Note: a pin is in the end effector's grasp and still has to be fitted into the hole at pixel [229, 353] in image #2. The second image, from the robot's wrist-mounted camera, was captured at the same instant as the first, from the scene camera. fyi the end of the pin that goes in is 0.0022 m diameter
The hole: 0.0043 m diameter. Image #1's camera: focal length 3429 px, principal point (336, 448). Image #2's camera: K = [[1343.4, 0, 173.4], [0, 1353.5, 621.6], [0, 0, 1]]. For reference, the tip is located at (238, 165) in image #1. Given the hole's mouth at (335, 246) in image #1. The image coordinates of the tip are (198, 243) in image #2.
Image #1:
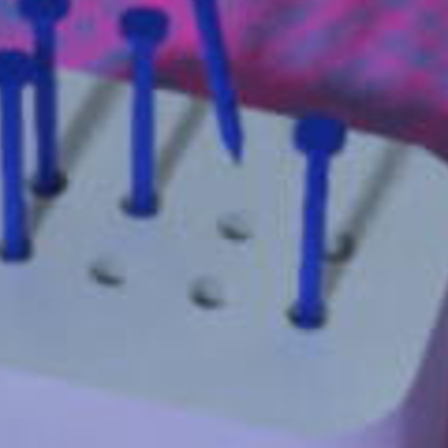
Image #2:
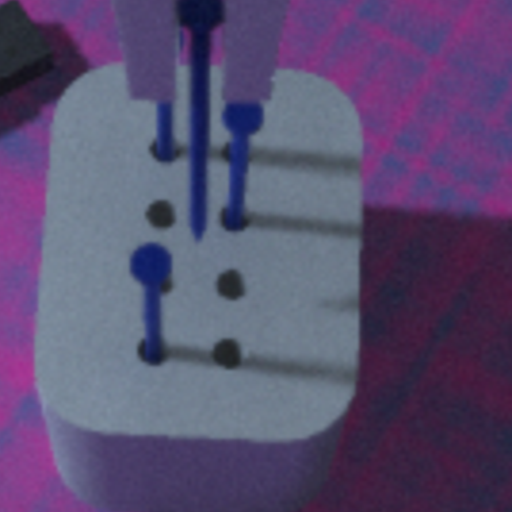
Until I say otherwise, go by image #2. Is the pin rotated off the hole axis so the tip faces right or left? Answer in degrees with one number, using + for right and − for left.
+1
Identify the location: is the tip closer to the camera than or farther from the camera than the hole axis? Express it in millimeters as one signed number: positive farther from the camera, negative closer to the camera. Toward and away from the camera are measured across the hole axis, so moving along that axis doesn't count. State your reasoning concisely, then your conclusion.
Image #2: tip at (198, 243), hole at (229, 353)
Image #1: tip at (238, 165), hole at (335, 246)
Let g be the gap along the axis, d the offset away from image #2's camera, and s the offset to the right in image #2
s ≈ -4.7 mm
In image #2 it looks 12.7 mm out along the axis: 0.42 g + 0.91 d + 0.03 s = 12.7
In image #1 it looks 6.9 mm out along the axis: 0.73 g + 0.16 d + 0.67 s = 6.9
Solving: g = 11.9 mm, d = 8.6 mm
=> +8.6
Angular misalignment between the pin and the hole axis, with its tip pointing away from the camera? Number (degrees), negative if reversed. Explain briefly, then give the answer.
Tip at (198, 243)
30 mm back along its center line: (200, 42)
If it were straight, that would be at (203, 89)
The difference has a component of 50.2 px farther from the camera
At about 8.74 px/mm, that's 50.2 / 8.74 = 5.7 mm
Its upper end leans asin(5.7 / 30) = 11° that way, so its tip points closer to the camera
=> -11
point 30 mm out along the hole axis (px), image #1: (351, 2)
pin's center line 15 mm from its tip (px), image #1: (211, 38)
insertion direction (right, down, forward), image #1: [-0.05, 0.68, 0.73]
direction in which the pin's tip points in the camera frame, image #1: [0.14, 0.70, 0.70]
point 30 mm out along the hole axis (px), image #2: (239, 232)
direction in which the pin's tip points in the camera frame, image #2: [0.01, 0.42, 0.91]
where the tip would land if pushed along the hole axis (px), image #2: (196, 290)
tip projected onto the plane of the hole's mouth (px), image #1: (235, 258)
